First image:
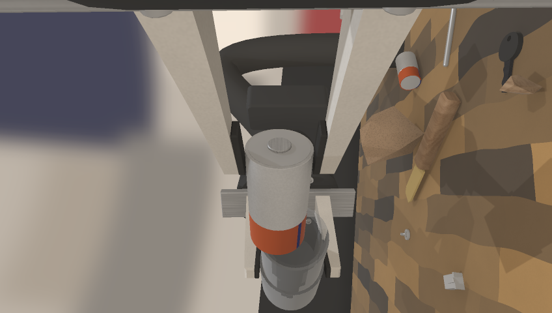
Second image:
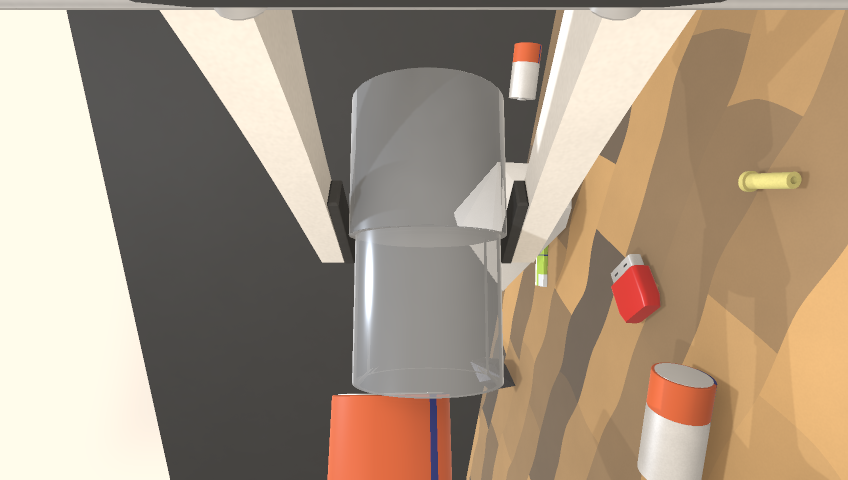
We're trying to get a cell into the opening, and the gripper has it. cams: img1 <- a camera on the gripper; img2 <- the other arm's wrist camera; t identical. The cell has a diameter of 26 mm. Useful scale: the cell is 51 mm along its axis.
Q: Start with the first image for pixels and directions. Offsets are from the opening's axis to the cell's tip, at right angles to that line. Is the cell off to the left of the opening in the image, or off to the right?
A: It's off to the left.
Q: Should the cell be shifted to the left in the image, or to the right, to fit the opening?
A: It should be shifted to the right.
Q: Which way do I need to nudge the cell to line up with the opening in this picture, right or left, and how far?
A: Right, 8.2 mm
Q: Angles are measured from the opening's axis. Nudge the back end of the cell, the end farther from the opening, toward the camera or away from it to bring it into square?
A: Toward the camera
